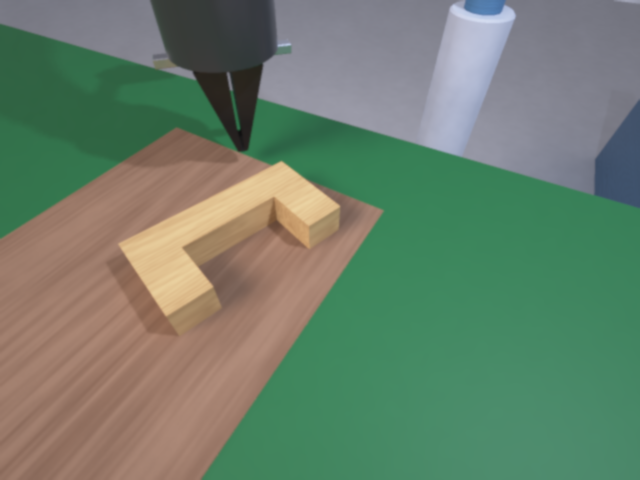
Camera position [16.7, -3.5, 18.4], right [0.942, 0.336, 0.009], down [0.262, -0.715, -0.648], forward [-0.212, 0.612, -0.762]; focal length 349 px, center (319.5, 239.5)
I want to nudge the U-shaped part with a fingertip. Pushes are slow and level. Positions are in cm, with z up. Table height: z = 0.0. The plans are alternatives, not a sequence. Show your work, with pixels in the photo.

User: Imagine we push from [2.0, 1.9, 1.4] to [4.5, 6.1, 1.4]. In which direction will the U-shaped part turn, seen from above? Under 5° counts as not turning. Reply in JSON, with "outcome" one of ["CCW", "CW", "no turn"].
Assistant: Center of mass: [232, 230]
Path: [100, 299] to [182, 256]
Looking along the push, its line passes 0.1 cm right of the center of mass.
That leaves almost no lever to turn it.
Answer: {"outcome": "no turn"}

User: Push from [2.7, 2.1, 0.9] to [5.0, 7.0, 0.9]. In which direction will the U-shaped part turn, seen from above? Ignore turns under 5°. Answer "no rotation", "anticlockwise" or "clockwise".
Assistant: Center of mass: [232, 230]
Path: [117, 305] to [200, 251]
Looking along the push, its line passes 0.3 cm left of the center of mass.
That leaves almost no lever to turn it.
Answer: no rotation

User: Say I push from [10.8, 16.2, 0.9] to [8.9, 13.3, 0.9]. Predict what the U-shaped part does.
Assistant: Center of mass: [232, 230]
Path: [331, 182] to [294, 201]
The line of the push goes through the center of mass.
That leaves almost no lever to turn it.
Answer: It slides along with almost no turn.
